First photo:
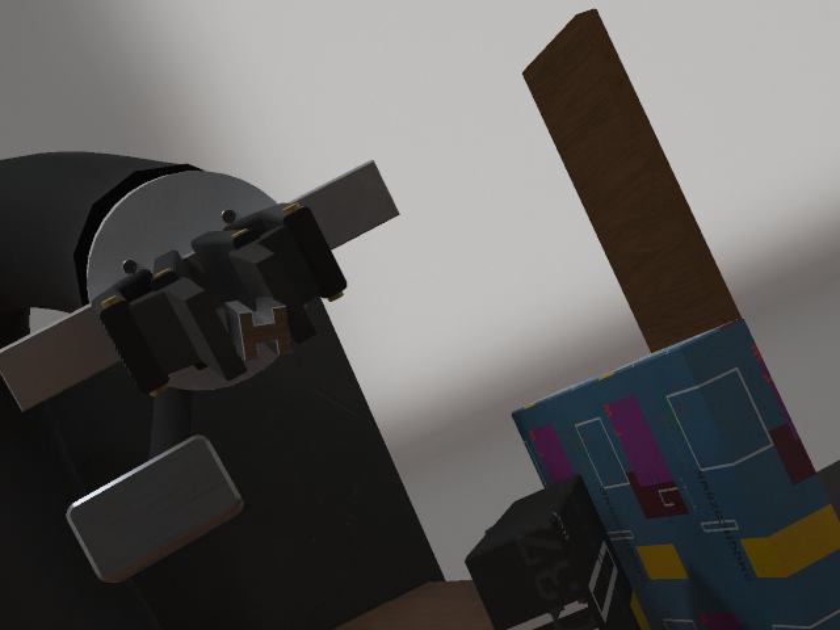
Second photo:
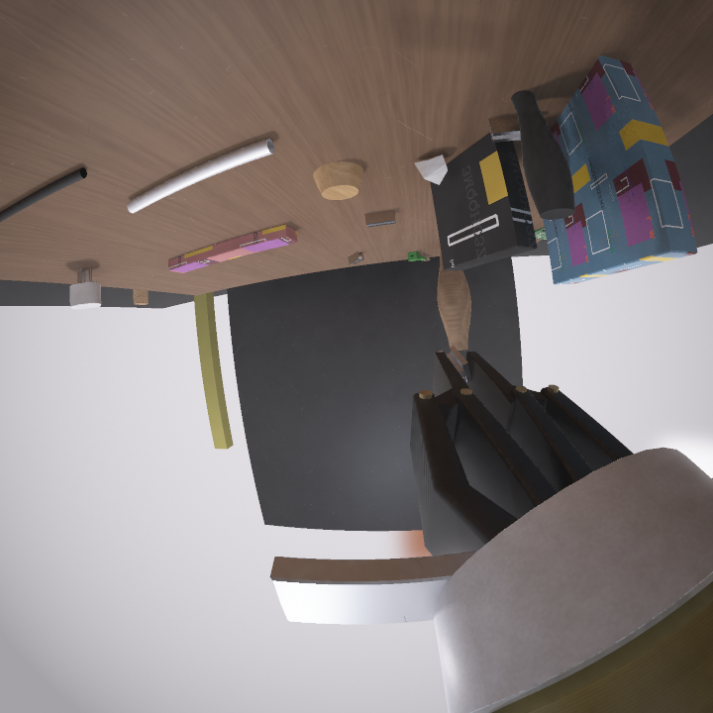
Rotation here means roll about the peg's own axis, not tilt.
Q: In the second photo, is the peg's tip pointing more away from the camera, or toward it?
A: Away
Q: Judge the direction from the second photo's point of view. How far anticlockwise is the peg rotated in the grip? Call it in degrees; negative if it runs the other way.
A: 19.3
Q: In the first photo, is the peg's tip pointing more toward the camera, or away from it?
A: Toward
